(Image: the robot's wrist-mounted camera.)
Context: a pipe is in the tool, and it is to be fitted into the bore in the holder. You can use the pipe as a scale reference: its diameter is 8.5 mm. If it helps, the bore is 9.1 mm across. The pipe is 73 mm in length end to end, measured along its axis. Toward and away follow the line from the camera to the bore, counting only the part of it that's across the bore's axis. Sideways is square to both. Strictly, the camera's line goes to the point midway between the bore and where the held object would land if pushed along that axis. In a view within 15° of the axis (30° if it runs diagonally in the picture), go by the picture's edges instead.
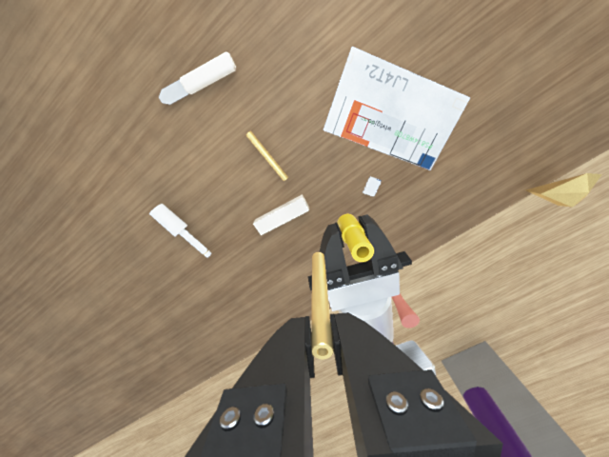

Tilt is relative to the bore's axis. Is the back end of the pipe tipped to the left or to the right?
left
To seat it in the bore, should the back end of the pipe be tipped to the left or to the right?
right
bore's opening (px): x=362, y=252
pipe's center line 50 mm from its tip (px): x=320, y=309
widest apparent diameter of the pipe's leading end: 12 px
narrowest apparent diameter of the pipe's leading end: 11 px
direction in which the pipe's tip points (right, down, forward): [0.03, -0.38, 0.93]
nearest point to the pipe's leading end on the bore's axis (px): x=363, y=253
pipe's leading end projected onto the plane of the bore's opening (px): x=318, y=256
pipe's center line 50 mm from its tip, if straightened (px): x=326, y=309
